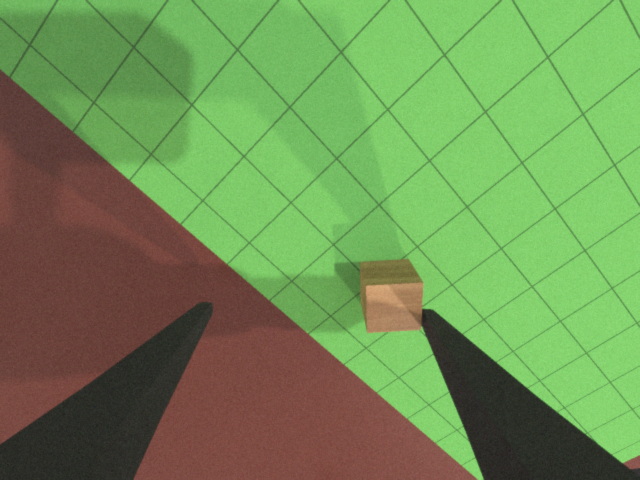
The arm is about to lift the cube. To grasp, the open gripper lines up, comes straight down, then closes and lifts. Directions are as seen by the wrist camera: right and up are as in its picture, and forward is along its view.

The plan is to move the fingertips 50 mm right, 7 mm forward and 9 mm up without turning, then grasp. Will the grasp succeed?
Yes.

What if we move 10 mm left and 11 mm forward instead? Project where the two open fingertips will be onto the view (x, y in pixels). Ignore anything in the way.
(198, 300) and (389, 306)

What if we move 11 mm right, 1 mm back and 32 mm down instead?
(238, 388) and (447, 394)
